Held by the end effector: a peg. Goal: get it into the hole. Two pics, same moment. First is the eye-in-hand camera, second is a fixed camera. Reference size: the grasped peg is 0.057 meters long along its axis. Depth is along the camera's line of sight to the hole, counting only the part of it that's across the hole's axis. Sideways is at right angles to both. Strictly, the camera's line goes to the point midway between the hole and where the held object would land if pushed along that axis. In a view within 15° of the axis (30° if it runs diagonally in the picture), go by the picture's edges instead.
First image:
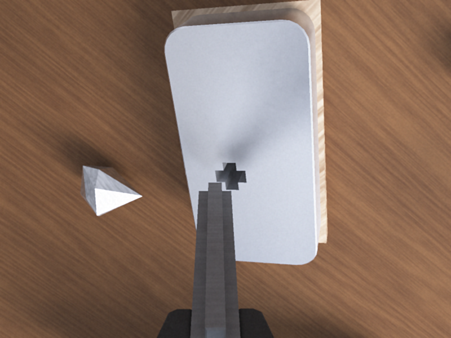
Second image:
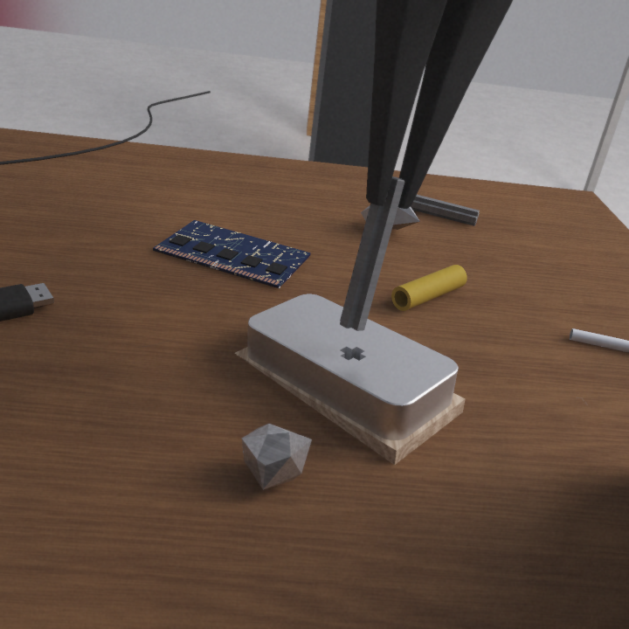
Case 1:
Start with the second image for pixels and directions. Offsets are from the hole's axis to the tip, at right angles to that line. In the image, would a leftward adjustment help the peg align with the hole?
No

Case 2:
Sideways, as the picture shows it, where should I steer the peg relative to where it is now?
Further right

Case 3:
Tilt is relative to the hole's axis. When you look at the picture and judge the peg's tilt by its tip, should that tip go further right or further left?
The tip should go further right.

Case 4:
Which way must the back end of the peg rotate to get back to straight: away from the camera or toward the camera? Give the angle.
Toward the camera, 13°

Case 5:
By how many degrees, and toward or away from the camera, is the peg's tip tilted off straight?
13 degrees, toward the camera.

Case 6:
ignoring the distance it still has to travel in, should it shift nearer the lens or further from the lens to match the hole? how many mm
further from the lens, 1 mm
